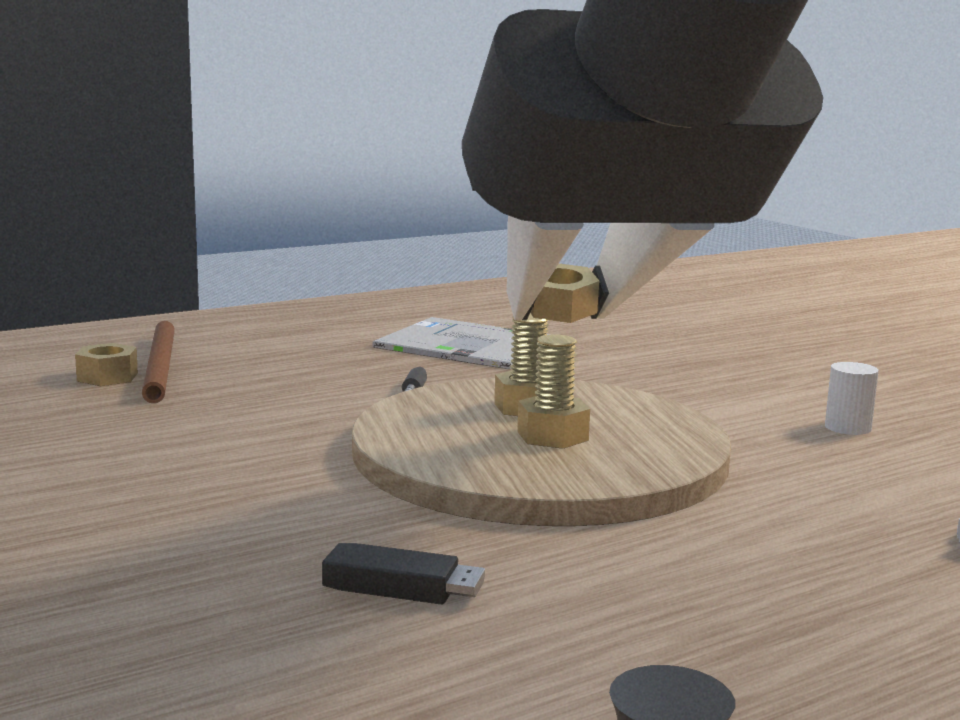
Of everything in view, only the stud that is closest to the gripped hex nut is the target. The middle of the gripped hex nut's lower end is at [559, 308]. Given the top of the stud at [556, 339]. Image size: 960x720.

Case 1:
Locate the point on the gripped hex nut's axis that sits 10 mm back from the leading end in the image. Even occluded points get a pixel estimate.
[561, 284]
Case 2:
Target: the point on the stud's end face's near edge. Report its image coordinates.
[556, 343]
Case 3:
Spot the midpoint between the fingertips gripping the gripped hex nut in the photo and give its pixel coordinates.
[555, 306]
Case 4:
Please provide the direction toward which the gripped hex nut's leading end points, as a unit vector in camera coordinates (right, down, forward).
[-0.02, 0.90, 0.44]
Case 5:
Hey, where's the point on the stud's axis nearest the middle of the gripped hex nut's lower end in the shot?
[558, 307]
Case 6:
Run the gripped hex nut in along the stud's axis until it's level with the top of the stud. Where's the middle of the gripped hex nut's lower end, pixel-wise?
[558, 340]
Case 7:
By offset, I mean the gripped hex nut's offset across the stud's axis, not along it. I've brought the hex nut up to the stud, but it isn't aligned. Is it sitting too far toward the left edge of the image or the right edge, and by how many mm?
The right edge, 0.6 mm
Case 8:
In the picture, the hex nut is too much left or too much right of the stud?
Too much right
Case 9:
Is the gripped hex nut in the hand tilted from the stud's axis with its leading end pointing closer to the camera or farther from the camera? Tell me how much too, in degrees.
Farther, 10 degrees
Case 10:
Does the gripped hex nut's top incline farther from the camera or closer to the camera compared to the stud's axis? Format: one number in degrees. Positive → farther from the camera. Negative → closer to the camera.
-10
